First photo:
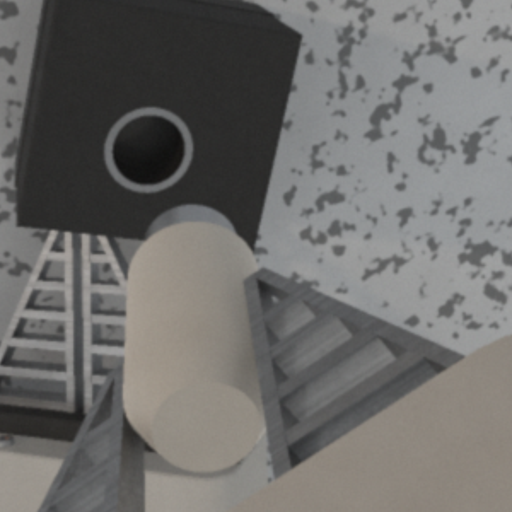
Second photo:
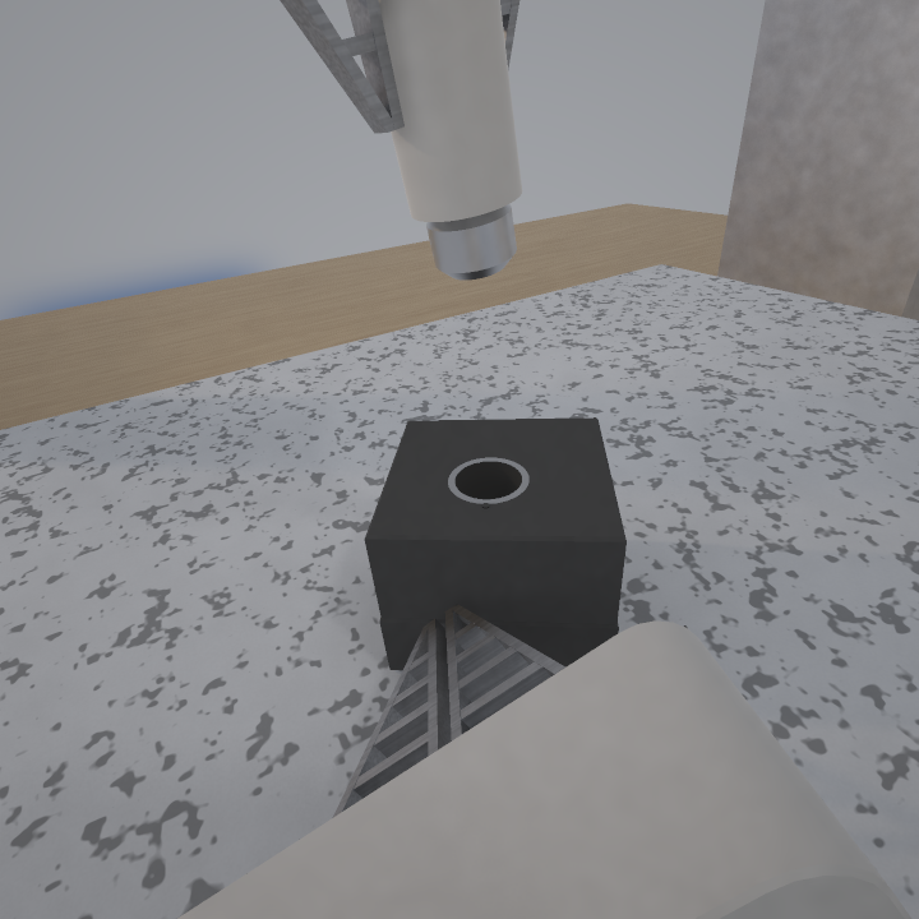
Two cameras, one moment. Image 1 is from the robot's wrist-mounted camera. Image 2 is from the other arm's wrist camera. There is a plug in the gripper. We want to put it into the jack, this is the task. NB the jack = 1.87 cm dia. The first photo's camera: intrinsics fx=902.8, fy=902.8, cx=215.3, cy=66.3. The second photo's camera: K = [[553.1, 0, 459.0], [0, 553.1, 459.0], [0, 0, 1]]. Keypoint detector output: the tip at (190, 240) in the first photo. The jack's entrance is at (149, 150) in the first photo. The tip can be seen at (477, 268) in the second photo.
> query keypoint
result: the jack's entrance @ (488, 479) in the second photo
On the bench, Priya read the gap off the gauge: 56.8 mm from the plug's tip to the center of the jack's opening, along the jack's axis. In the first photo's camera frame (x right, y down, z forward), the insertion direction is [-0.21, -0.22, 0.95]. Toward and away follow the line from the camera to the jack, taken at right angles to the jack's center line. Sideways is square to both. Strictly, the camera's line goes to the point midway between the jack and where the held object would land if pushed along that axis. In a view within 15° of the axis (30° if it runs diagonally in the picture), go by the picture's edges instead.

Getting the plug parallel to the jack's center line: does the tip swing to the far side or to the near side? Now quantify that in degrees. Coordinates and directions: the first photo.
2.4° to the far side
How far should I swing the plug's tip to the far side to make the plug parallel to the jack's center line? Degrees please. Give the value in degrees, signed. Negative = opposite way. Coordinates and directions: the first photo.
+2.4
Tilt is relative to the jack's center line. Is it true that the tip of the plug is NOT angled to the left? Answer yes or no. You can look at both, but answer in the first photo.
yes
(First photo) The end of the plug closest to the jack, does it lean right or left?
It leans right.
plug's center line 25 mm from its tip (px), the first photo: (196, 315)
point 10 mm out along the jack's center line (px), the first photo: (154, 163)
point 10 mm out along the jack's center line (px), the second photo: (486, 448)
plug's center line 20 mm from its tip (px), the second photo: (460, 170)
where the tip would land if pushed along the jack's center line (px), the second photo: (488, 479)
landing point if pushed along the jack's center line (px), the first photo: (149, 149)
